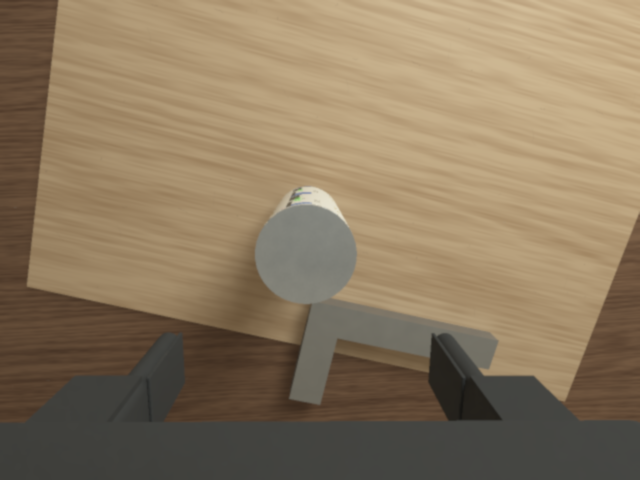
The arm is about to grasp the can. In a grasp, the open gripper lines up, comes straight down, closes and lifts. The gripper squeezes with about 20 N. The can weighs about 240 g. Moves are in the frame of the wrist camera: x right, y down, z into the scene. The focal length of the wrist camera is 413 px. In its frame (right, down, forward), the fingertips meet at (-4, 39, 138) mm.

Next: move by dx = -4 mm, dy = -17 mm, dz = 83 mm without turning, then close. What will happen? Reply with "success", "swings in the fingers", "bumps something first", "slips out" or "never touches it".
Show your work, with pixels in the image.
Open fingertips: (227, 281) and (380, 282)
Their height above the table: 131 mm
Way in: clear.
The fingers overlap it by 3 mm from their tips.
Width at the pads: 50 mm
Once gripped, the pads press on it about 15° from head-on.
Weight: about 240 g
Center of mass: (306, 232), 15 mm horizontally from the middle of where it's gripped
The pads can hold that.
Answer: success

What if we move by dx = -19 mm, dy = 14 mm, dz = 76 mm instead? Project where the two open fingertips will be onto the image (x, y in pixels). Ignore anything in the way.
(195, 342) and (354, 342)

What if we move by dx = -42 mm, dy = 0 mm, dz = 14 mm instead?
(81, 346) and (305, 346)

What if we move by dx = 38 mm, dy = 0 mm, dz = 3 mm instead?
(298, 355) and (537, 355)

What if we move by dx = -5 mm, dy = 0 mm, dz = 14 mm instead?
(182, 347) and (406, 347)

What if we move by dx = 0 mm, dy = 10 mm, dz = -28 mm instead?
(148, 427) and (457, 425)

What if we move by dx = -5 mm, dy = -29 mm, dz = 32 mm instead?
(197, 265) and (397, 266)

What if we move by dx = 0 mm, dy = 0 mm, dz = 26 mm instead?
(205, 338) and (412, 339)

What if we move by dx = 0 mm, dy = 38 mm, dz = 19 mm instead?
(200, 443) and (416, 442)
